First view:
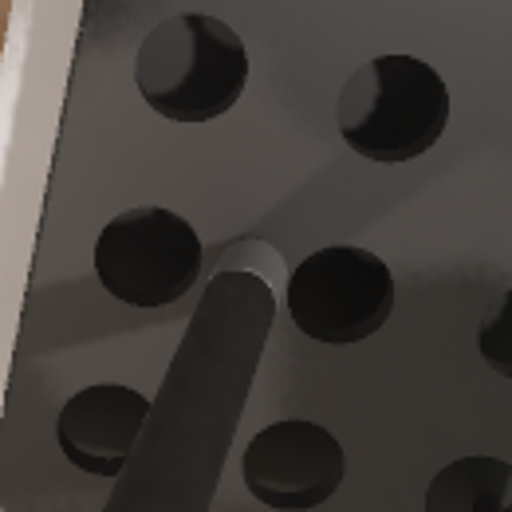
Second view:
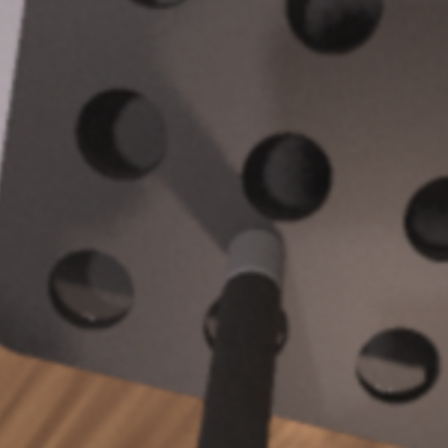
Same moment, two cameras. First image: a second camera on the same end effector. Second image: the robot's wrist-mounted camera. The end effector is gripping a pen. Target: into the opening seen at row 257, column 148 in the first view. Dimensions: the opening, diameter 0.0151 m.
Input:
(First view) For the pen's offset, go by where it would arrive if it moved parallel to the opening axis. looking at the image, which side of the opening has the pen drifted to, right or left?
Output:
right
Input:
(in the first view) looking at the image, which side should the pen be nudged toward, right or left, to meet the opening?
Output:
left
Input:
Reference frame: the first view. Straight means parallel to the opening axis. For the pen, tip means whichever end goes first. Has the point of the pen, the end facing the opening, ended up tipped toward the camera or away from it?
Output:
Away from it
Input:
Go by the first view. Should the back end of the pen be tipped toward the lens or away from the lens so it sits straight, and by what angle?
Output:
Away from the lens, 3°
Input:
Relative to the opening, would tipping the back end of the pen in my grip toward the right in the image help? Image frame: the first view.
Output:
Yes
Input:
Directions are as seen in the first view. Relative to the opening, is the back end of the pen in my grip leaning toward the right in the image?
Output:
No
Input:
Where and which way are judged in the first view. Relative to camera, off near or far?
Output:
Far
